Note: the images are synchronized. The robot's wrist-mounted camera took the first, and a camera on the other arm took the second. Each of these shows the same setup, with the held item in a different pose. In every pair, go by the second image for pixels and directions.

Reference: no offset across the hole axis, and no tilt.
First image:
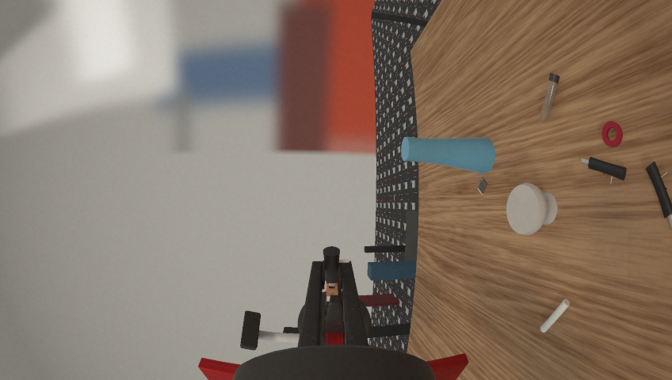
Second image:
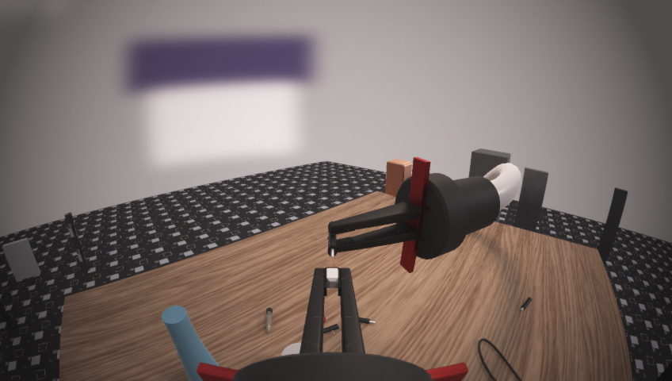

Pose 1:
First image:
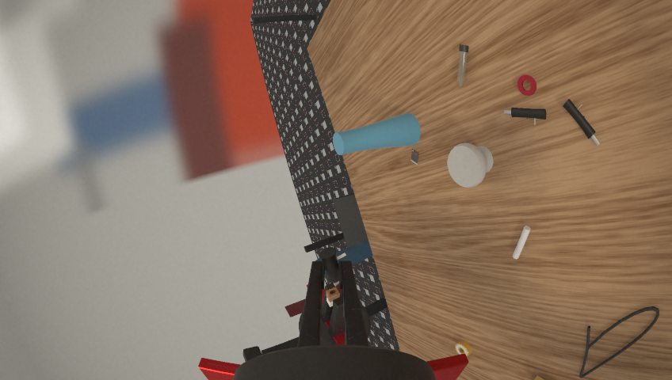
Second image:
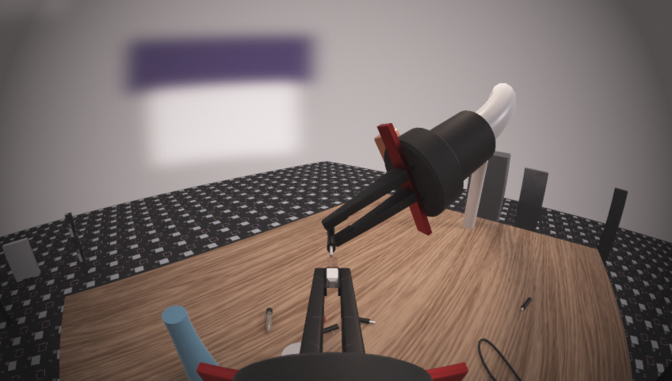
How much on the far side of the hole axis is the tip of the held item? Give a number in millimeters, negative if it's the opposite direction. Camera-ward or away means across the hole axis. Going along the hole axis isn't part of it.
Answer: 3.6
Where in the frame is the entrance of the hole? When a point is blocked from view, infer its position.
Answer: (332, 262)
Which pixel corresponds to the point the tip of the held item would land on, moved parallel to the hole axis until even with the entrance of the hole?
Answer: (331, 266)

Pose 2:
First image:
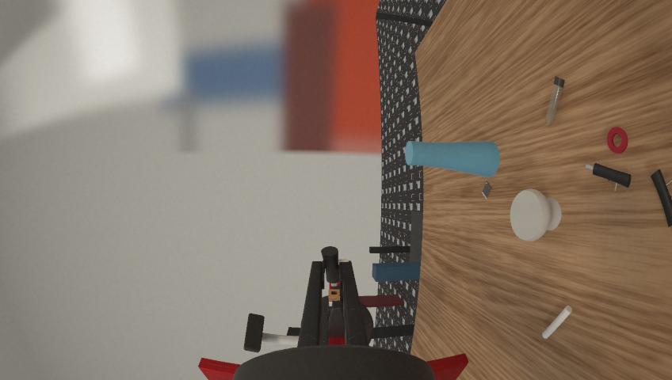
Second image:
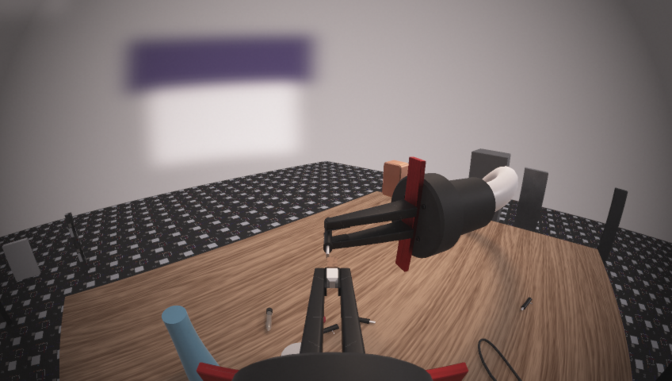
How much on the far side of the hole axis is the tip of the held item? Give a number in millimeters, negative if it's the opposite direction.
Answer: 0.1
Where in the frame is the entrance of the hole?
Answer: (332, 262)
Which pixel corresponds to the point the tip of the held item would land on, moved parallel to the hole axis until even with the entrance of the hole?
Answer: (327, 262)
